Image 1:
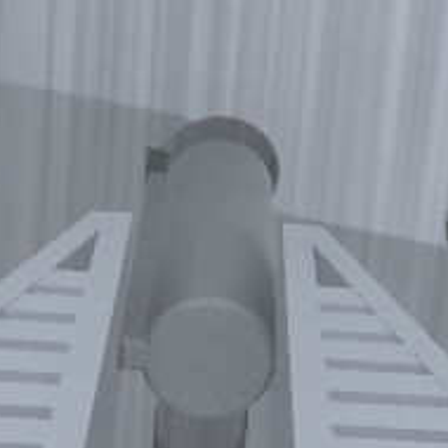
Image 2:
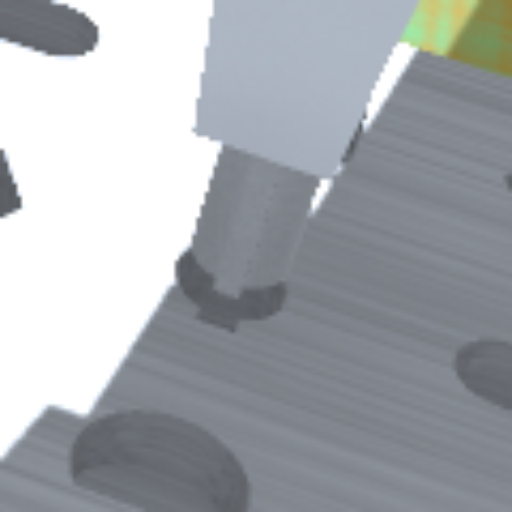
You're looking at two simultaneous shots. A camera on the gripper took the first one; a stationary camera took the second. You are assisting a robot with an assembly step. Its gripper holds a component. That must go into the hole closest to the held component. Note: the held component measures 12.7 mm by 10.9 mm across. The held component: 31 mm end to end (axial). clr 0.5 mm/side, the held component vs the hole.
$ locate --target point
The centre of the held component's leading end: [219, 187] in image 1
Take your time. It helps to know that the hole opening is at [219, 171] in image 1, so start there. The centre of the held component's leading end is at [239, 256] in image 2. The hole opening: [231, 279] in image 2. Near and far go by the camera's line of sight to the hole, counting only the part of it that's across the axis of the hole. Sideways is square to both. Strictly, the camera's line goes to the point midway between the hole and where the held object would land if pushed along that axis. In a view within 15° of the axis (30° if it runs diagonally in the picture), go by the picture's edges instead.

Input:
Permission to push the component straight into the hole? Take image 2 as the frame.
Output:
Yes. It's lined up and straight, so slide it straight in.
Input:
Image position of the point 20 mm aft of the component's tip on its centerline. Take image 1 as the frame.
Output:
[212, 289]
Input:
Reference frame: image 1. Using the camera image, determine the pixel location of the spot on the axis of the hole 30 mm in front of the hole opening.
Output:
[210, 329]
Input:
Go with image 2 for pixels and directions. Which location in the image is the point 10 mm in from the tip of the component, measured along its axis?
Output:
[262, 188]
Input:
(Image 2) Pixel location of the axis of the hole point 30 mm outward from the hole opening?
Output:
[300, 70]
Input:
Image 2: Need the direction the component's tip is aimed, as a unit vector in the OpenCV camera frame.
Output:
[-0.10, 0.77, 0.63]
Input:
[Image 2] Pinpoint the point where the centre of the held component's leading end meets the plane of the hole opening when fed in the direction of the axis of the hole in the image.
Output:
[231, 279]
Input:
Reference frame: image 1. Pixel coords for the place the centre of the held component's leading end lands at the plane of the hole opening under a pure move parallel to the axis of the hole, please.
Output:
[220, 171]
